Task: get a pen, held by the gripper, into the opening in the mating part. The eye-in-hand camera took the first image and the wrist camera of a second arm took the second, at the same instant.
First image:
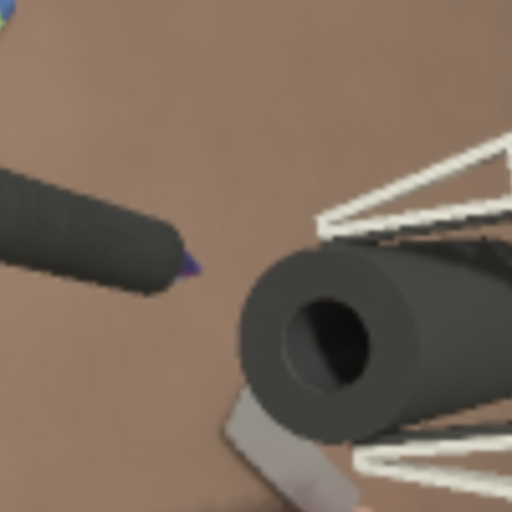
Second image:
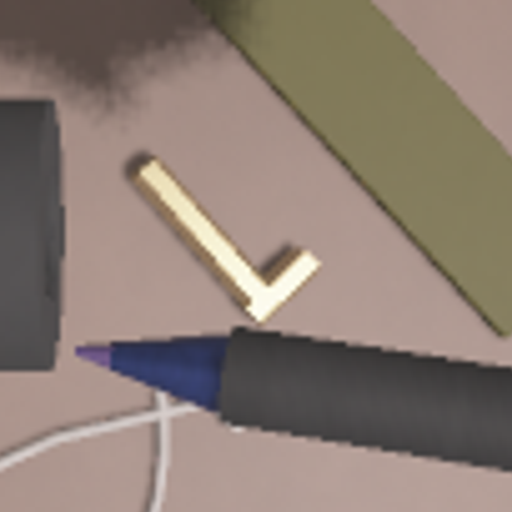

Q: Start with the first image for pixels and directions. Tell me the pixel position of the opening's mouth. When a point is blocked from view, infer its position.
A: (324, 345)

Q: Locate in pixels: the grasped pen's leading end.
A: (199, 270)

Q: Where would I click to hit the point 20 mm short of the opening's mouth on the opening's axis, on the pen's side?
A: (252, 358)

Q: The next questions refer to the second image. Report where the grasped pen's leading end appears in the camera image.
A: (76, 350)

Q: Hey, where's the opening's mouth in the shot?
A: (52, 234)

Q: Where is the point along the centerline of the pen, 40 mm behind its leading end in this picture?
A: (452, 410)

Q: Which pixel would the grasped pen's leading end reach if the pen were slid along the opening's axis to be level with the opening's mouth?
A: (67, 350)

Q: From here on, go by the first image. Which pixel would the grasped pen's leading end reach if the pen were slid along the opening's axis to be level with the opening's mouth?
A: (203, 270)

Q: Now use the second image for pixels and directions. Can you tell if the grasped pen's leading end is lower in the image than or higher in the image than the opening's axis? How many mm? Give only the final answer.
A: Lower, 11.9 mm

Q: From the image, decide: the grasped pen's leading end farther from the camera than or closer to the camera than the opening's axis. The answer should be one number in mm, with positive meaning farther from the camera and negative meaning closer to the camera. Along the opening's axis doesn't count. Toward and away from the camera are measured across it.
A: 17.6

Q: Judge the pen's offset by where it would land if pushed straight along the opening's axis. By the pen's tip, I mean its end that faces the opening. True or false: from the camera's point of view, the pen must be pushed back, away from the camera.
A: False

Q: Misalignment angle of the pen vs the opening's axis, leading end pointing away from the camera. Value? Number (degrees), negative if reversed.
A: 8

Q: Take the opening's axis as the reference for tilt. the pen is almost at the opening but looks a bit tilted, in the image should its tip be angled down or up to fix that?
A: its tip should be angled down.

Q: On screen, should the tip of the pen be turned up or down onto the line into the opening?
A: down

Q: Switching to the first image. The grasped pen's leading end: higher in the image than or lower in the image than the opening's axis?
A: Higher
